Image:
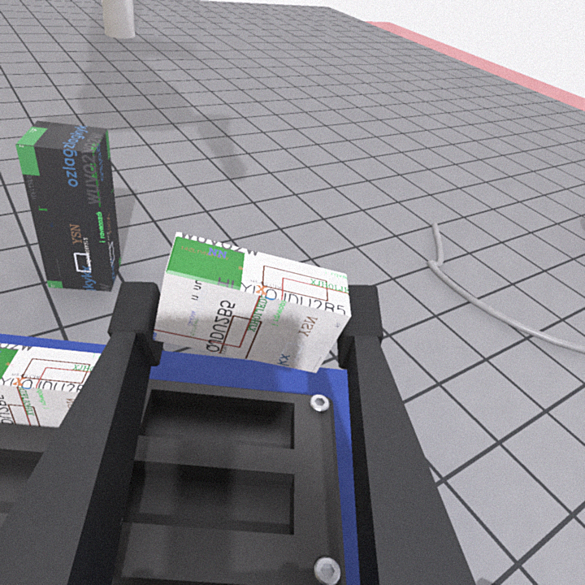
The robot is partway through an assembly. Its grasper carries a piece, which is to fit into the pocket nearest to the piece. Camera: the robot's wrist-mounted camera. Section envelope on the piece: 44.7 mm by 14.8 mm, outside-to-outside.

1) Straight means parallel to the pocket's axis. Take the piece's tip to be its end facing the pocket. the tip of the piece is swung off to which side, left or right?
left

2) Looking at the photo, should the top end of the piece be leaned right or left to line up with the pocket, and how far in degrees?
Left, 10°

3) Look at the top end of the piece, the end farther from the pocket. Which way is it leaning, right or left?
Right

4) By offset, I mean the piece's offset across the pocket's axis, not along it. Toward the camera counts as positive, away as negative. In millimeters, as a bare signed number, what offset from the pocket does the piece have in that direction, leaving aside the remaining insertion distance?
-3

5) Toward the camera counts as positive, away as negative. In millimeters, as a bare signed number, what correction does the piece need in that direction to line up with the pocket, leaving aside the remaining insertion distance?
3

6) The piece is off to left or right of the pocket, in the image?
Right

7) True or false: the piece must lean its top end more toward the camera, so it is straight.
False

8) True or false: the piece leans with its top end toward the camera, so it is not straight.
True

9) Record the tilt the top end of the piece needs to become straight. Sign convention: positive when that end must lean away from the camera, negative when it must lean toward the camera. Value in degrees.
5°
